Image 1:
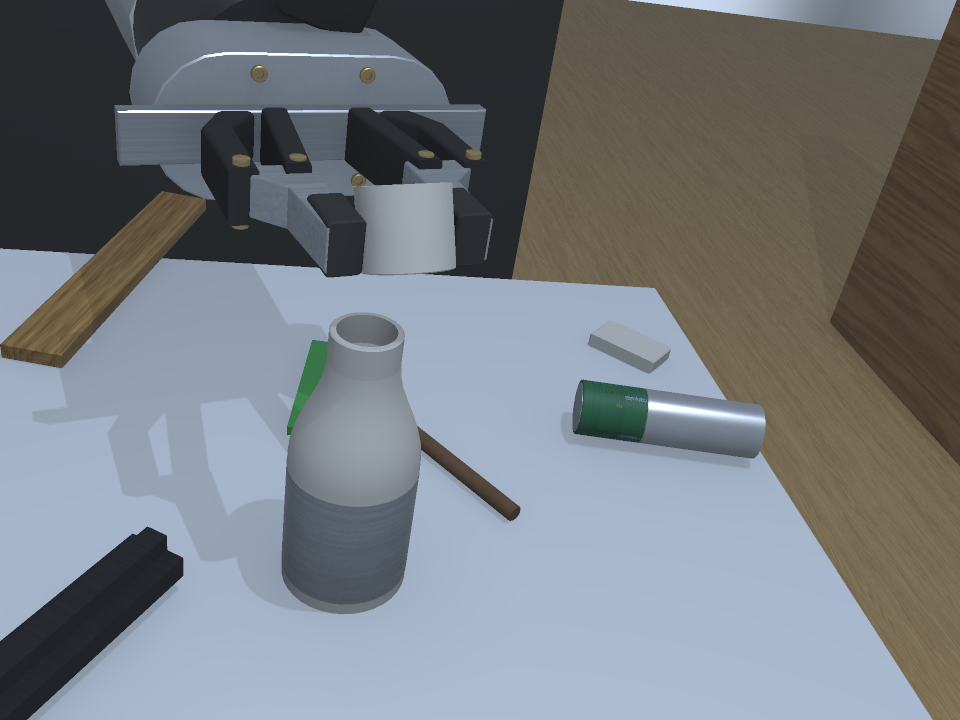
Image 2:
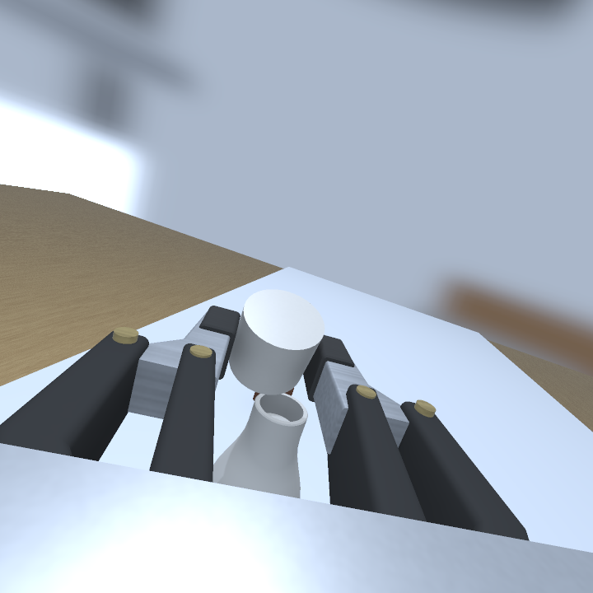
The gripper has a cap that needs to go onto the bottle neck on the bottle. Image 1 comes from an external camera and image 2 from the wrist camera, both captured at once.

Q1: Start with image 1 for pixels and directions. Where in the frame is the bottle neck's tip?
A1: (367, 330)
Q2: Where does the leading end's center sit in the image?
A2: (408, 270)
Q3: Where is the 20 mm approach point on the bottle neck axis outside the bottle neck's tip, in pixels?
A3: (374, 260)
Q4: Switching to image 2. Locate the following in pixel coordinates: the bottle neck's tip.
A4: (281, 406)
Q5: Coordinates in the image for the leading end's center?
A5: (266, 362)
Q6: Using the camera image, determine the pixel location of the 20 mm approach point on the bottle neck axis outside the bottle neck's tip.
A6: (299, 356)
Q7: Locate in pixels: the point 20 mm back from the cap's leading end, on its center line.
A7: (283, 320)
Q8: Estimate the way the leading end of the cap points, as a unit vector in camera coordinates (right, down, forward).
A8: [-0.31, 0.74, 0.60]
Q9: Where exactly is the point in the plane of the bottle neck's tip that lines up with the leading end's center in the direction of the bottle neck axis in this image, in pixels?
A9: (253, 403)
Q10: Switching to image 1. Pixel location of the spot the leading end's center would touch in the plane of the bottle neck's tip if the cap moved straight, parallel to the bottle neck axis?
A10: (401, 322)
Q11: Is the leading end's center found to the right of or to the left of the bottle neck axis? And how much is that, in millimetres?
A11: right, 9 mm
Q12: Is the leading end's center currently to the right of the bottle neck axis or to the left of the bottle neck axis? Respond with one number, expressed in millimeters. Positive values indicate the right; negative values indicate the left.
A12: 9
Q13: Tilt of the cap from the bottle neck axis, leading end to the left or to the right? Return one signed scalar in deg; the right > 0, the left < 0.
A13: 10
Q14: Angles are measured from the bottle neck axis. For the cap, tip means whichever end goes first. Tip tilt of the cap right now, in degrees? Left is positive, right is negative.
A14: -10°
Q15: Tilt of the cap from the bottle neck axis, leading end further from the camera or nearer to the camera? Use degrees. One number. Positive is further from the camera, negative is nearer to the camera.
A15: -22
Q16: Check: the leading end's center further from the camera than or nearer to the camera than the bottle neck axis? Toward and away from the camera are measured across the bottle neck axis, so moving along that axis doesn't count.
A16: further
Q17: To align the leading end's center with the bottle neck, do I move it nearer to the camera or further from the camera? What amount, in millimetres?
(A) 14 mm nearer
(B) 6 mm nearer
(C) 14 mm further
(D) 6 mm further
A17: B
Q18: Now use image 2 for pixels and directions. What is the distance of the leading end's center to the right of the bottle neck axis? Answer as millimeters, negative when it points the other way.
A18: -10
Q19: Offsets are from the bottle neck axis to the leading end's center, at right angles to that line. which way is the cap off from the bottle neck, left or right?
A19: left
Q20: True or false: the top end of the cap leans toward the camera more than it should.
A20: True
